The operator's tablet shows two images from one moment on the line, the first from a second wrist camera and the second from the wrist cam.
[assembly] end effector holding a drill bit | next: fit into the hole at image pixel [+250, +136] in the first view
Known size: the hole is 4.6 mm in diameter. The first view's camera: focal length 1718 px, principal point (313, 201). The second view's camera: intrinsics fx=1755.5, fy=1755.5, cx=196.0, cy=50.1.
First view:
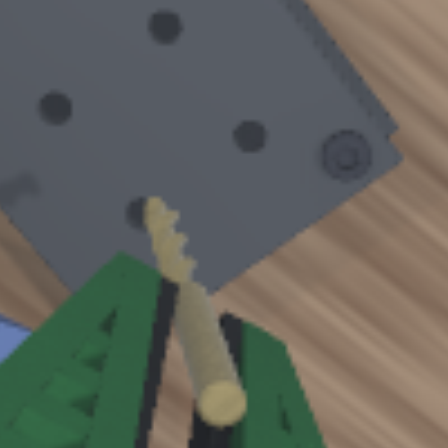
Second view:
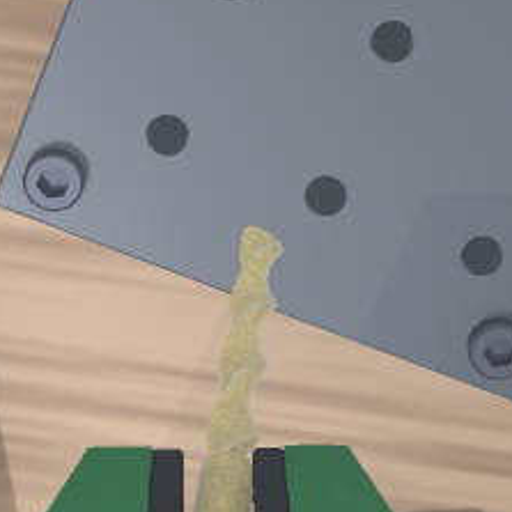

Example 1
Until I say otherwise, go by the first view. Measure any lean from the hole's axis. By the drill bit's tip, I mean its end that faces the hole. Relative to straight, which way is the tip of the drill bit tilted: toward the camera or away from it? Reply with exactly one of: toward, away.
away

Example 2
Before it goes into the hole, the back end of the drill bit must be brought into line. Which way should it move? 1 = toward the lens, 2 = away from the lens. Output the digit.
2

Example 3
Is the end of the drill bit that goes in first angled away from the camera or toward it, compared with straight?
away

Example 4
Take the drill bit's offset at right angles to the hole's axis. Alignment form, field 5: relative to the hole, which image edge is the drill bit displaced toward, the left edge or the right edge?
Left edge

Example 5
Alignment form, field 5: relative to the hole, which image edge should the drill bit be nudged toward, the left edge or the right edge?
Right edge

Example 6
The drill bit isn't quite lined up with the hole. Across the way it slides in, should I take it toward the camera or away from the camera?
away

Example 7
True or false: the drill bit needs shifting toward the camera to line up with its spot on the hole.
False

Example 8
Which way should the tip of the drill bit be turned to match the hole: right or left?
Right

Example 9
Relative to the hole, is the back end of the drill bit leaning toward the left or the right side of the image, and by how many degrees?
Toward the right side, 8 degrees
